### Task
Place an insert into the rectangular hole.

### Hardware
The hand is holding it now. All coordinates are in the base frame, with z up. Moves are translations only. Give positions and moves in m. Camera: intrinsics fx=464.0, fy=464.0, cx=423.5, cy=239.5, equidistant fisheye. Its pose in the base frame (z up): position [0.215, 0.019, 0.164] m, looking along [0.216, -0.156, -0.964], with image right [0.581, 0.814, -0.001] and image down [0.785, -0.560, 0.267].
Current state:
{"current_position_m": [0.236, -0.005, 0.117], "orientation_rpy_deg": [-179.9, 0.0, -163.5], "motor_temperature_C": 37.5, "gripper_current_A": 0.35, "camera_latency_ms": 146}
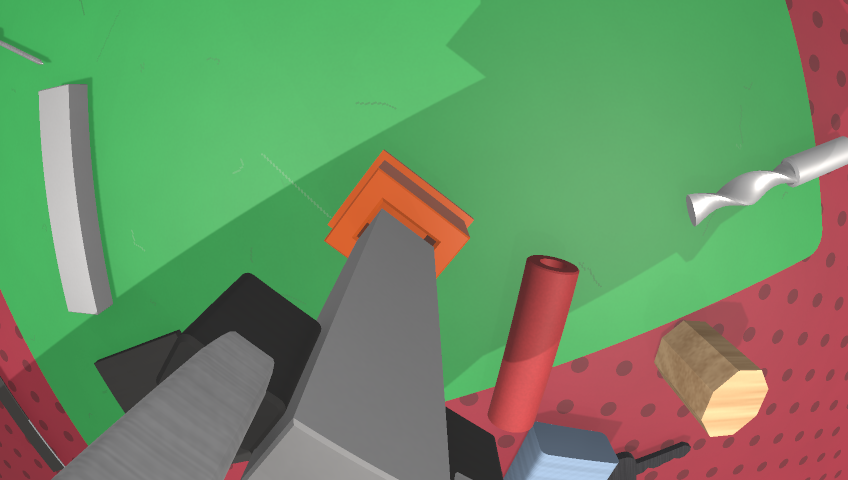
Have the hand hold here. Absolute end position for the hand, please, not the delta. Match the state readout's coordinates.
[0.236, -0.005, 0.117]
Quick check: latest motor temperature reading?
37.5 C
